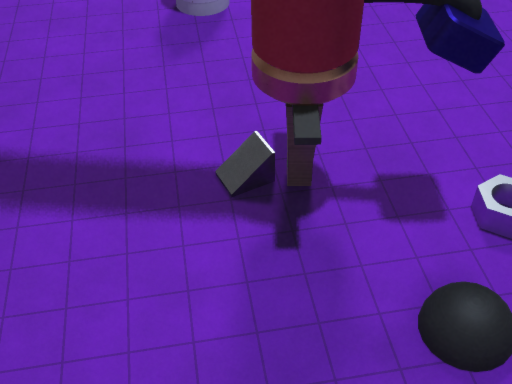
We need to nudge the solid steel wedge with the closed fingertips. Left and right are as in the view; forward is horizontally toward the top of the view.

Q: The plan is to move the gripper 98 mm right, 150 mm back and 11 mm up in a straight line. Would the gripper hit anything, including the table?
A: Yes.
